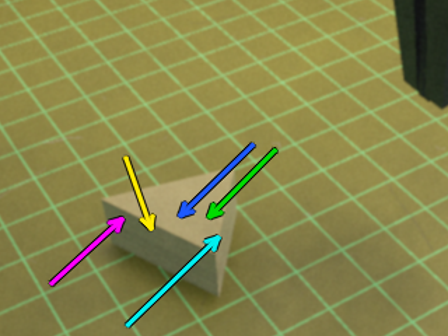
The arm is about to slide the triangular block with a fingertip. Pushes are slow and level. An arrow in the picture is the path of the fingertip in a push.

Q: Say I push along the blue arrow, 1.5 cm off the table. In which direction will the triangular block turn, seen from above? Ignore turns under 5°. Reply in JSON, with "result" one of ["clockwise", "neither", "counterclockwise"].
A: {"result": "clockwise"}
